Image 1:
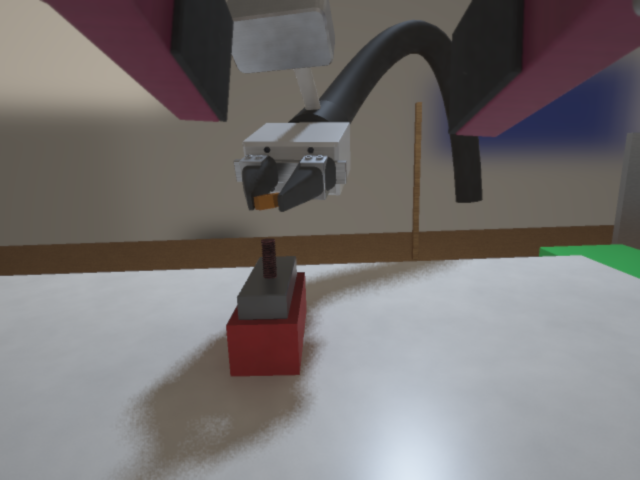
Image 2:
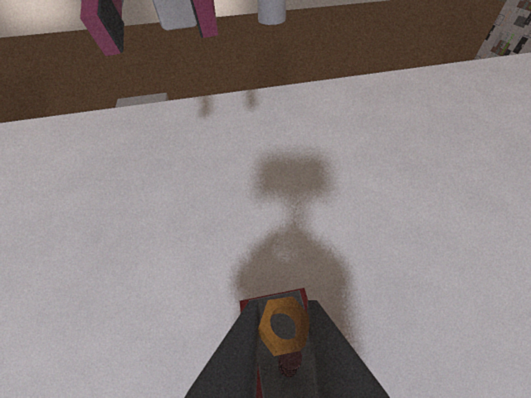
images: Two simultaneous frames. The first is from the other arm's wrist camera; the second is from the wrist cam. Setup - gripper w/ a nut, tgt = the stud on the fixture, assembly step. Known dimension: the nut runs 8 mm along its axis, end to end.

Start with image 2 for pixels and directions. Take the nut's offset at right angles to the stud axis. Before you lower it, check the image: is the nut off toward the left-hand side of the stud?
Yes

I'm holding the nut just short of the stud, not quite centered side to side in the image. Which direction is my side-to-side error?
Leftward.

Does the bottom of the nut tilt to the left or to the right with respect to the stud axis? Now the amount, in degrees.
8 degrees left

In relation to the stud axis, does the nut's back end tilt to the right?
yes

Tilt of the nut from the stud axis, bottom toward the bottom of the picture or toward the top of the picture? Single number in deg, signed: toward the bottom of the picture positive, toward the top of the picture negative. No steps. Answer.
0

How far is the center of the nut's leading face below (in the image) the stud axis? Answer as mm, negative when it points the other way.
-5.0

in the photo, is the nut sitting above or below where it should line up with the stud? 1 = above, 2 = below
1
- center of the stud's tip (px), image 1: (268, 239)
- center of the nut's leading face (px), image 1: (269, 207)
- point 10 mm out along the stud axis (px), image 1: (267, 225)
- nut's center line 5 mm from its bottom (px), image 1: (267, 200)
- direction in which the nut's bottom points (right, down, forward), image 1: [0.17, 0.97, 0.19]
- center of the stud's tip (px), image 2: (290, 355)
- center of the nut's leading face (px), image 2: (281, 328)
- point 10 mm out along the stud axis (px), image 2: (291, 351)
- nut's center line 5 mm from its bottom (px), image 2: (283, 324)
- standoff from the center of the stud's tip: 22.9 mm
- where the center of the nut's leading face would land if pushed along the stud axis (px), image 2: (280, 342)
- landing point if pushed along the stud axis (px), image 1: (271, 241)

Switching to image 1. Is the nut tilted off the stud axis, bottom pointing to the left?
no

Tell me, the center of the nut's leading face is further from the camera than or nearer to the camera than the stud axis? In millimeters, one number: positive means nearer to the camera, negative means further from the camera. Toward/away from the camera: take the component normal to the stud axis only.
6.1

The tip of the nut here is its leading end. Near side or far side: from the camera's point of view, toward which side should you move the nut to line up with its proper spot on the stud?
Far side
